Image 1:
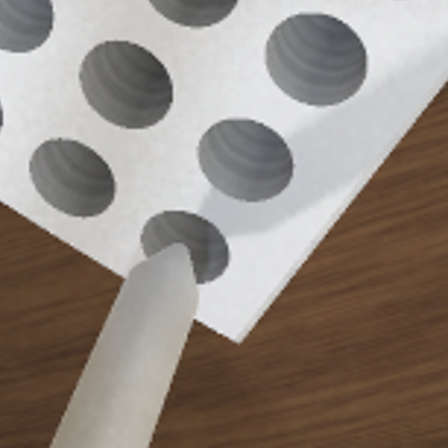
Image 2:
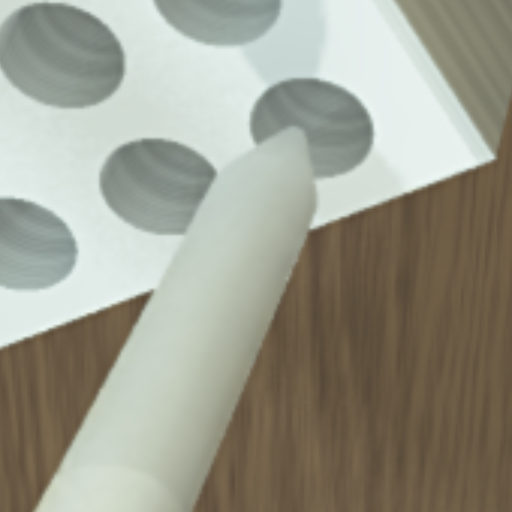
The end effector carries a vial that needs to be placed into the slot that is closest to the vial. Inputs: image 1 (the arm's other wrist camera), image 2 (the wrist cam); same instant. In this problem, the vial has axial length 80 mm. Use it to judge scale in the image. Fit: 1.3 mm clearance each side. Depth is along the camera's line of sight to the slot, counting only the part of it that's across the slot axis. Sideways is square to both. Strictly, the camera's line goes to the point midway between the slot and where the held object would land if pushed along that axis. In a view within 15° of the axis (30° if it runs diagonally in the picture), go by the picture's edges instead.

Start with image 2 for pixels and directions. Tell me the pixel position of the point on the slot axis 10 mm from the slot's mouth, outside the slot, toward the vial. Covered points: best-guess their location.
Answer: (279, 200)
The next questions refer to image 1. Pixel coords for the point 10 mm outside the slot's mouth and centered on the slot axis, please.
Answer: (164, 297)
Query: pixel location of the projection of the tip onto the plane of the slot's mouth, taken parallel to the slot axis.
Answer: (183, 240)
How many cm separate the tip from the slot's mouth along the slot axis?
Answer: 0.2 cm
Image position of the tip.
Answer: (179, 249)
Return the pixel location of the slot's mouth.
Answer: (184, 248)
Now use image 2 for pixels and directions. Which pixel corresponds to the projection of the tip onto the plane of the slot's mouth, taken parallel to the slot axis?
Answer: (300, 123)
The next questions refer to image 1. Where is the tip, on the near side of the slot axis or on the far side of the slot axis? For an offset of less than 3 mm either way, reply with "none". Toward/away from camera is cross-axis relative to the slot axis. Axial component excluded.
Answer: none
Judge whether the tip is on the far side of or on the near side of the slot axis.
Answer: Near side
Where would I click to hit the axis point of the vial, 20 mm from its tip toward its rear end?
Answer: (135, 356)
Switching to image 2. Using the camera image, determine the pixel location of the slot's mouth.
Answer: (311, 129)
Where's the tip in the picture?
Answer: (293, 136)
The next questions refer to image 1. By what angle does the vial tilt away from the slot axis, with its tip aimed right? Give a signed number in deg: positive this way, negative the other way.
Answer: 0
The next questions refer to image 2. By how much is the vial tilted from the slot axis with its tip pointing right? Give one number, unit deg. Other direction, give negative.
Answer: 0
